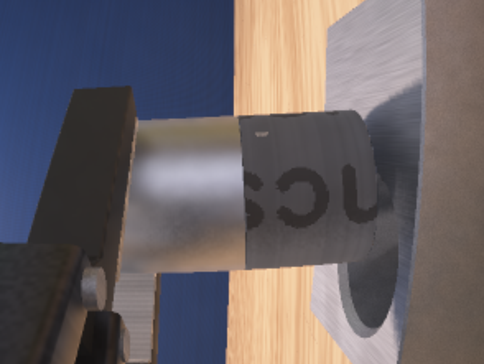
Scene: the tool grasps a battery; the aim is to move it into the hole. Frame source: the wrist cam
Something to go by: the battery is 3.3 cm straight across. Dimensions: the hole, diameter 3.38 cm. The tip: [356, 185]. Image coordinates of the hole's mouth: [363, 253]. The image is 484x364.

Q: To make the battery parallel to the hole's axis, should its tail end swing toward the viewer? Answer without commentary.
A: Yes

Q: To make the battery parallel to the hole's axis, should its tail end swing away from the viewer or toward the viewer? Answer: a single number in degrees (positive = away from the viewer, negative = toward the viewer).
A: -5.5
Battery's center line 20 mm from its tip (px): [265, 191]
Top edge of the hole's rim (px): [365, 178]
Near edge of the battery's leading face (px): [378, 180]
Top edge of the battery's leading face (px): [350, 111]
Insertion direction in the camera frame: [1.00, 0.06, 0.03]
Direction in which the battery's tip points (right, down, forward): [1.00, -0.05, -0.05]
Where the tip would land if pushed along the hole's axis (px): [369, 185]
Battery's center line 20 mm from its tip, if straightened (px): [266, 182]
